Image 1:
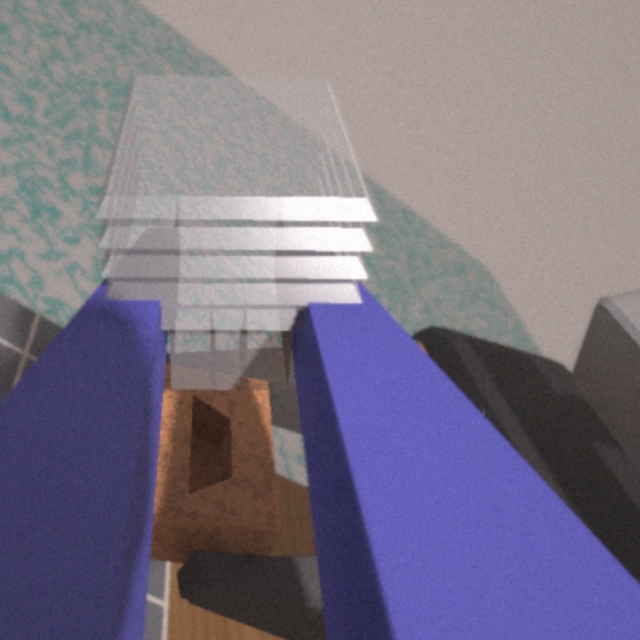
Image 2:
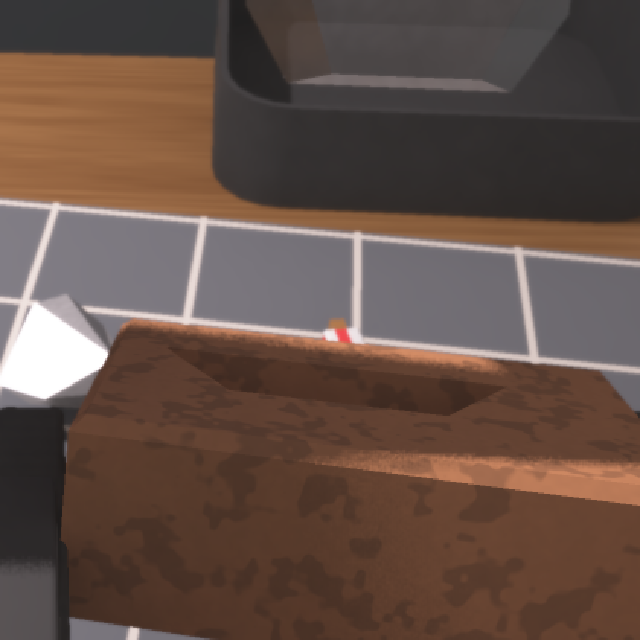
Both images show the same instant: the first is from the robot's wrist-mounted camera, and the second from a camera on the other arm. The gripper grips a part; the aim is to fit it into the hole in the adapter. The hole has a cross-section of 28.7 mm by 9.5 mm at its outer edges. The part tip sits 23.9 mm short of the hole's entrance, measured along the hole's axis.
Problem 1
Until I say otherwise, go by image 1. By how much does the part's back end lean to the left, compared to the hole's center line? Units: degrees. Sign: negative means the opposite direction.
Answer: 12
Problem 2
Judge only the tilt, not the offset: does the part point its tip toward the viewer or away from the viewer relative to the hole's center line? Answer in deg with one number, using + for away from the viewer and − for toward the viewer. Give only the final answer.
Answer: 5
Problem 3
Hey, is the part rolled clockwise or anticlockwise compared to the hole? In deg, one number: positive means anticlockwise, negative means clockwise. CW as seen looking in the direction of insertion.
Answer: 0
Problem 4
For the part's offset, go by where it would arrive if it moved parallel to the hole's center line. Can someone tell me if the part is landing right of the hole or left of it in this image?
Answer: It's landing left of it.
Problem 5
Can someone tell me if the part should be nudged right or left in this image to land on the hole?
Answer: It should be nudged right.
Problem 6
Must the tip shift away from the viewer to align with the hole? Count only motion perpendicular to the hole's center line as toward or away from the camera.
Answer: No
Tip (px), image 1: [227, 360]
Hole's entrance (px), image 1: [211, 443]
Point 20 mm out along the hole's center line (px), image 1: [232, 381]
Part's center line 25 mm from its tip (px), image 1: [229, 265]
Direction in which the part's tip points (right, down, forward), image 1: [-0.02, 0.83, 0.56]
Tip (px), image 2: [401, 82]
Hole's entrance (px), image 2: [334, 383]
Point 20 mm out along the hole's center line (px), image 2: [372, 136]
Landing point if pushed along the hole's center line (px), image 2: [354, 377]
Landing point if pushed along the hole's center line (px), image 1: [201, 436]
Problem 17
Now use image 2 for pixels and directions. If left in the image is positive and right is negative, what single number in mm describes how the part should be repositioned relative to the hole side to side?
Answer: +2 mm
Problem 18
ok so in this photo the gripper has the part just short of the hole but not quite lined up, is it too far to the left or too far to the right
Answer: too far to the right
